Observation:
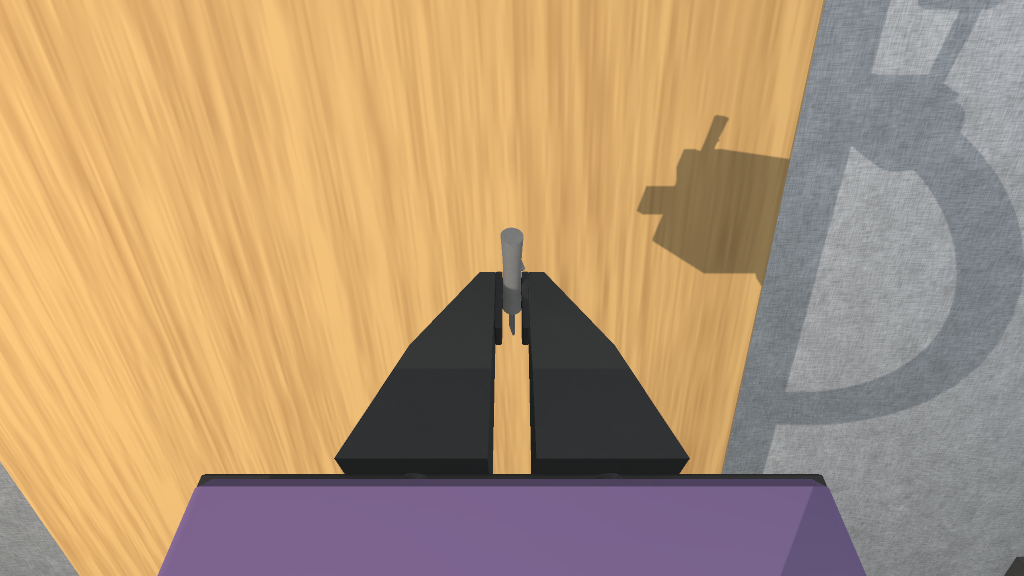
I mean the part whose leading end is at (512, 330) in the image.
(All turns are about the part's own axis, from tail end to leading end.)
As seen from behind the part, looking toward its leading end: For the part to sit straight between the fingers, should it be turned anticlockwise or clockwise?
clockwise

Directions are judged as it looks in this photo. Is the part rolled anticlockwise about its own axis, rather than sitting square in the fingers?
yes

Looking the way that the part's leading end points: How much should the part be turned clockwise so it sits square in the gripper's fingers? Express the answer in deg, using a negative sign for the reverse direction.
16

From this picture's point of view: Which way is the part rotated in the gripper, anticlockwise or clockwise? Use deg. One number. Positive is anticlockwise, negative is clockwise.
16
